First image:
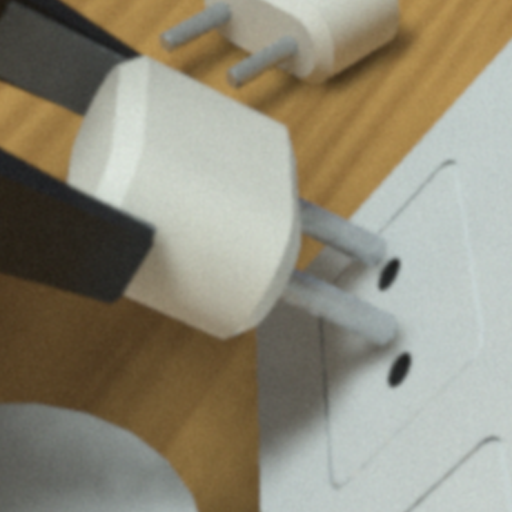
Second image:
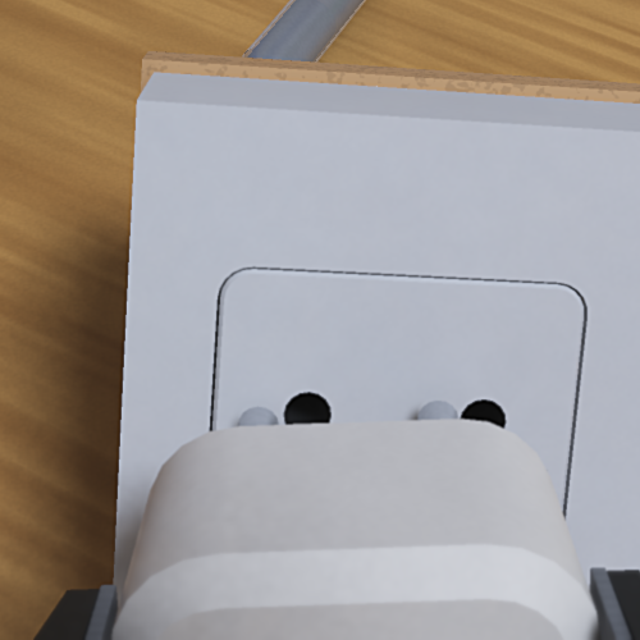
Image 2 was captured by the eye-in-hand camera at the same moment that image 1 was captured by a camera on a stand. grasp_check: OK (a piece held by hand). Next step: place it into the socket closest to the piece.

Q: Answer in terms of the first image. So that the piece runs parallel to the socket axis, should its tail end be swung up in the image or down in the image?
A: up
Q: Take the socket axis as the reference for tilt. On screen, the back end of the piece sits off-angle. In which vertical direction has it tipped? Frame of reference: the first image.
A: Down
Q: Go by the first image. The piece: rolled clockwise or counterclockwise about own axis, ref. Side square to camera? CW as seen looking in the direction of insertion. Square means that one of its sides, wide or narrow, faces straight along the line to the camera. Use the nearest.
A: clockwise
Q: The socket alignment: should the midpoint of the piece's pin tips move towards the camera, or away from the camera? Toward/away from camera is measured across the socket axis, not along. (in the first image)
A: towards
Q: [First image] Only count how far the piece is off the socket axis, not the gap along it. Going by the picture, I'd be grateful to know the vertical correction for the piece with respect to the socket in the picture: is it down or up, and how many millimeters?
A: Down, 2.8 mm
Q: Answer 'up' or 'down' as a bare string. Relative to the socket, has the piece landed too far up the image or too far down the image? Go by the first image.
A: up
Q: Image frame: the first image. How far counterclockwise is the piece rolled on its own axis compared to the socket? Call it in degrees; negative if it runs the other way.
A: 6
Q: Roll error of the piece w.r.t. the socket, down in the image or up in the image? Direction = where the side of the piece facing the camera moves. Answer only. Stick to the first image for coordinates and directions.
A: up
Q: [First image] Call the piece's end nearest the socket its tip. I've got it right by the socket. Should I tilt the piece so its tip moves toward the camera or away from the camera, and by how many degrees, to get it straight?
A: Tip away from the camera, 6°
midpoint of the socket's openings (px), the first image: (394, 320)
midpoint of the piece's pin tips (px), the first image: (385, 291)
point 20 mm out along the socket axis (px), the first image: (269, 255)
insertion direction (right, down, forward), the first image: [0.80, 0.39, 0.46]
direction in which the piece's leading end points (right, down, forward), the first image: [0.85, 0.38, 0.37]
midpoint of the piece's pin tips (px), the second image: (348, 420)
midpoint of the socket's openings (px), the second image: (395, 418)
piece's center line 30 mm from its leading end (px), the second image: (353, 583)
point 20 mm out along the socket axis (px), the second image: (422, 499)
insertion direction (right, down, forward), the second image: [-0.08, -0.17, 0.98]
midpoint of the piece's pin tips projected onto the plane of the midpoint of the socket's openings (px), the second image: (347, 416)
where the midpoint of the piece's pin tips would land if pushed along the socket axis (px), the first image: (391, 295)
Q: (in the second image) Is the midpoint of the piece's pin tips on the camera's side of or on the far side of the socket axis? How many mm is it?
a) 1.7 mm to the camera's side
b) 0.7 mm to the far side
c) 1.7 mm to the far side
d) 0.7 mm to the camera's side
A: a
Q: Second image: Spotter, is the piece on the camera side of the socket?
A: Yes
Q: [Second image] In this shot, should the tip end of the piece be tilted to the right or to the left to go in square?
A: It should be tilted to the left.
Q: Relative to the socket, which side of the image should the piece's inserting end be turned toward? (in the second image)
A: Left
